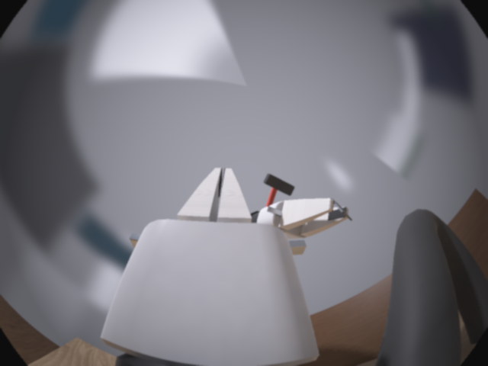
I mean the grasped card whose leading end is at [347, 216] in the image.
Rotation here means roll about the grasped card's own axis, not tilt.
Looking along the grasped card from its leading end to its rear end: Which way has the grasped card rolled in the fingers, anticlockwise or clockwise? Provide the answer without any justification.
clockwise
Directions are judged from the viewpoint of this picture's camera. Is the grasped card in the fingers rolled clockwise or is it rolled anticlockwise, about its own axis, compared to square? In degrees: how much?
11 deg clockwise
